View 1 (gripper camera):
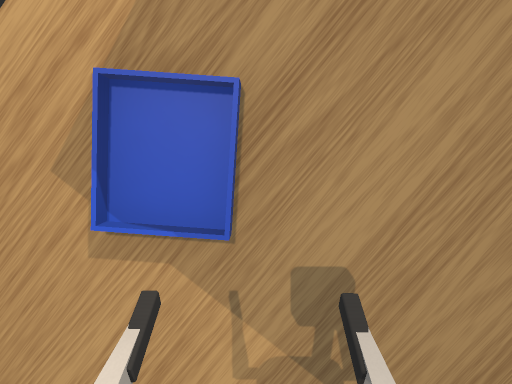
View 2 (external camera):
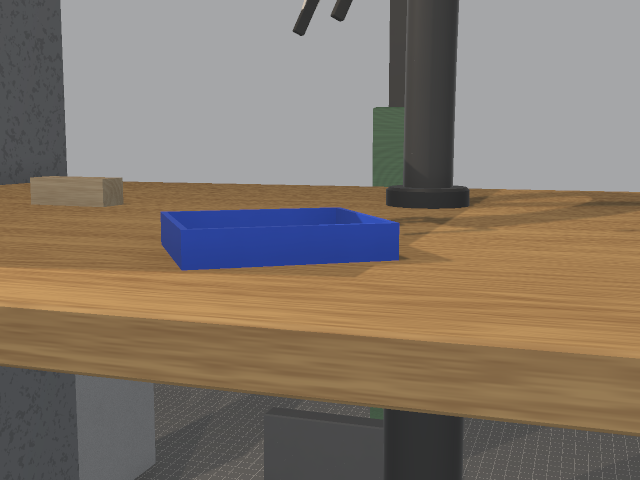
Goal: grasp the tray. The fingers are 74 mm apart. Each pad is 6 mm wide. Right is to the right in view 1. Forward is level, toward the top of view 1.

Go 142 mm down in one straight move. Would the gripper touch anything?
Yes.
